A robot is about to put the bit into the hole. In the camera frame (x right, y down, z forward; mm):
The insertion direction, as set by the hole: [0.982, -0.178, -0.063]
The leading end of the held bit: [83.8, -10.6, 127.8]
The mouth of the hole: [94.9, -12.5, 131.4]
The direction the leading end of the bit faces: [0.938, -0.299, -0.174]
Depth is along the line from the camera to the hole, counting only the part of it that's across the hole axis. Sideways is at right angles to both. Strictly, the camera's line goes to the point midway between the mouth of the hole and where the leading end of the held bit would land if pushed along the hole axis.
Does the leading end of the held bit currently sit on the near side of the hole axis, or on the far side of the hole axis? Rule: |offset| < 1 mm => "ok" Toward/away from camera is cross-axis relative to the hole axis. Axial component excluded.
near side

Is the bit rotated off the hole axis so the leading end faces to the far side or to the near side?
near side

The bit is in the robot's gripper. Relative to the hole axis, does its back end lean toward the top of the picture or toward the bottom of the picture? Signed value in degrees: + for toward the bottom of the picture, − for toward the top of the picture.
7
